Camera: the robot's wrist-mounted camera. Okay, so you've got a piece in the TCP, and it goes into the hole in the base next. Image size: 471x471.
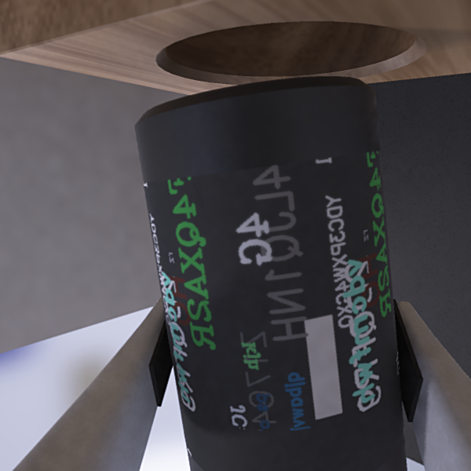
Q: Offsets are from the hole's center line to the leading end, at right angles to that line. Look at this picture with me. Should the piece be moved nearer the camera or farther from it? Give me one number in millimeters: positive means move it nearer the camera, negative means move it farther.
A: -4 mm
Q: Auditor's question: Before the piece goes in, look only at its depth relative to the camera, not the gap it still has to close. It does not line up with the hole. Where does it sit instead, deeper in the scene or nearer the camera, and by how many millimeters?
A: Nearer the camera, 4 mm
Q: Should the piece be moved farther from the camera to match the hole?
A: Yes
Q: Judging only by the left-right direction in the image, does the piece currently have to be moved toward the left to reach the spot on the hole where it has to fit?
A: No
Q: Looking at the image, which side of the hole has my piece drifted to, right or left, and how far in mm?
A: Left, 7 mm
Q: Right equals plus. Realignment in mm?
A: 7 mm
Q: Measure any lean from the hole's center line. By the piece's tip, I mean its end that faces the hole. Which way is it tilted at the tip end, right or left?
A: left
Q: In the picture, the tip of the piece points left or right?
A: left
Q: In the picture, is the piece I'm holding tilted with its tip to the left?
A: Yes
